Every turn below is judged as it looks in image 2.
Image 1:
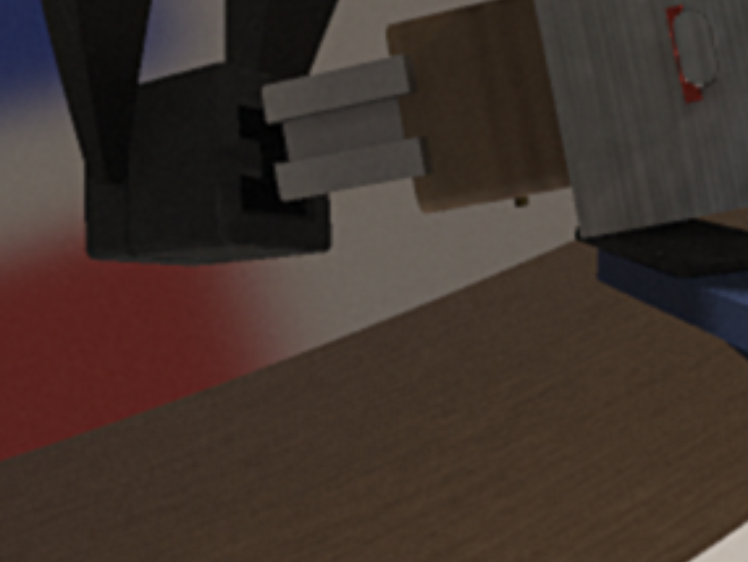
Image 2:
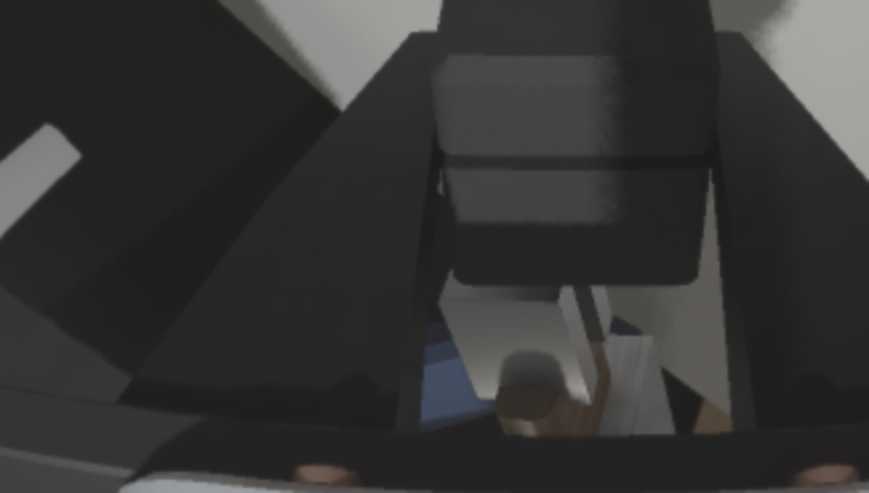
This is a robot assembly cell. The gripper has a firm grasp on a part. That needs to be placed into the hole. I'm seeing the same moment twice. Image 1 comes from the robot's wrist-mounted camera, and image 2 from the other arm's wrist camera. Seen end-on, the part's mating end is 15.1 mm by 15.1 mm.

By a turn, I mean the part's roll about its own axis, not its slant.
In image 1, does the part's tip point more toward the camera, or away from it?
away
